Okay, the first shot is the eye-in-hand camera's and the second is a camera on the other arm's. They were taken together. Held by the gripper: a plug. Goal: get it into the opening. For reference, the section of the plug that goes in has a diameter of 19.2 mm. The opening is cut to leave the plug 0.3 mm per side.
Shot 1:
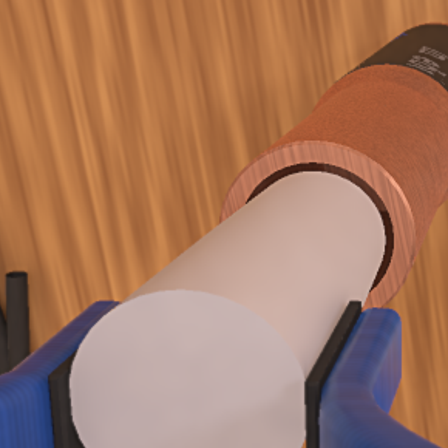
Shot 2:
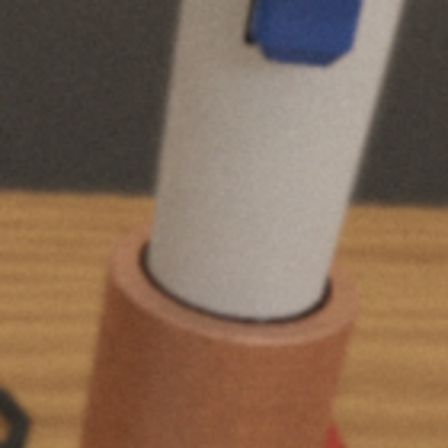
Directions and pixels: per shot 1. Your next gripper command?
It's lined up and straight, so push it straight in.
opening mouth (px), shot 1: [316, 237]
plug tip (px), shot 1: [316, 237]
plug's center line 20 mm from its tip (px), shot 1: [273, 293]
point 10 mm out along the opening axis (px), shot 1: [296, 263]
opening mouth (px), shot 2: [235, 272]
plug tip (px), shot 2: [235, 270]
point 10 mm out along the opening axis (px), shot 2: [253, 183]
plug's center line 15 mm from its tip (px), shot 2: [263, 135]
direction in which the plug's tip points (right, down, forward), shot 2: [-0.15, 0.87, 0.46]
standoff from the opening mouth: 0.0002 m
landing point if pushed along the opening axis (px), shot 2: [235, 272]
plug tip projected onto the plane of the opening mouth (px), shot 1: [316, 237]
